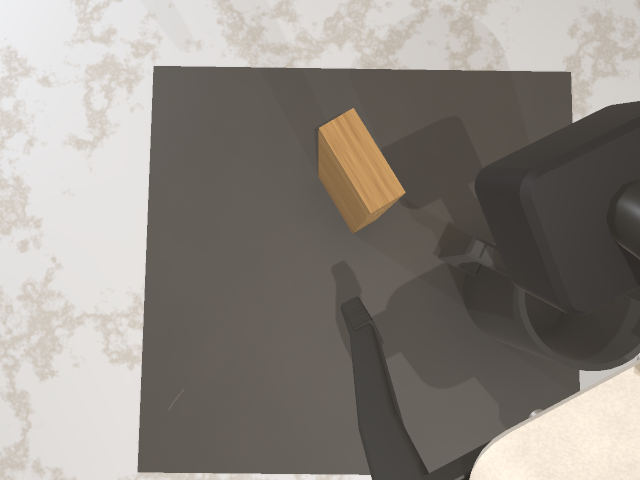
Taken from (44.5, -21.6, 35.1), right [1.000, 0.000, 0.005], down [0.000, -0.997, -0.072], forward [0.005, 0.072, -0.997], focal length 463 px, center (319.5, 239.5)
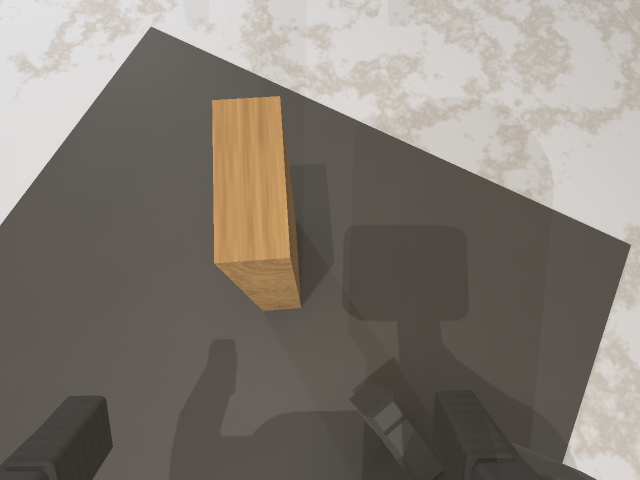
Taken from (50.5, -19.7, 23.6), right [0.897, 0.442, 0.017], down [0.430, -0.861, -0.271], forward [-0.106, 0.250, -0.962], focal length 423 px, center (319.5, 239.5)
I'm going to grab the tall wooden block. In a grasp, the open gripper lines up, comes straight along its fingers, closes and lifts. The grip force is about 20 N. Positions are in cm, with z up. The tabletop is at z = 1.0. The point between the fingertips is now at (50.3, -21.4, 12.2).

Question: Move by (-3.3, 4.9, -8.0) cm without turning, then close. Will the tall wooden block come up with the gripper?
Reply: Yes

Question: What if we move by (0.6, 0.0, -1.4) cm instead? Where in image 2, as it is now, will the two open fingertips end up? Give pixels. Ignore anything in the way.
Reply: (150, 424) and (438, 420)

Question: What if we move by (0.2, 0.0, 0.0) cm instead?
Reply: (118, 426) and (441, 421)
